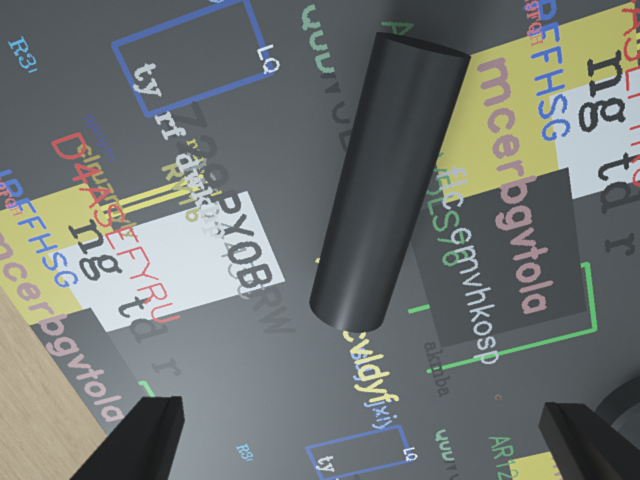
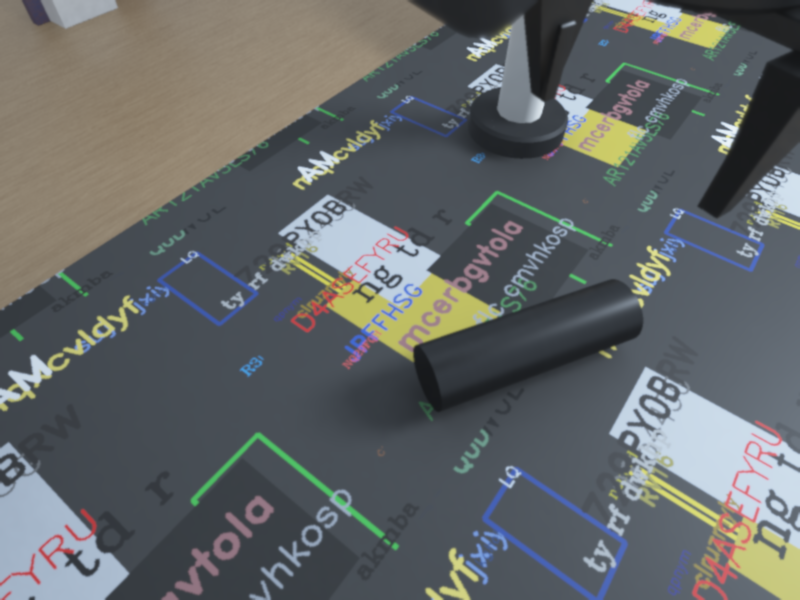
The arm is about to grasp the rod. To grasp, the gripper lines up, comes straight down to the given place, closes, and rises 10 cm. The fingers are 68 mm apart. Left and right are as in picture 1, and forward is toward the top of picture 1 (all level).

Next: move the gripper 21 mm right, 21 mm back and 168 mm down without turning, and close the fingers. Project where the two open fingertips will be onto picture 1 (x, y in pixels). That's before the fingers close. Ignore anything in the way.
(310, 185) and (450, 188)

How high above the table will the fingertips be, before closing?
15 mm

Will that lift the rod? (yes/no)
yes

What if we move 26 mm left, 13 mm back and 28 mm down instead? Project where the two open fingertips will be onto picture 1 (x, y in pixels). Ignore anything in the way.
(110, 361) and (385, 365)
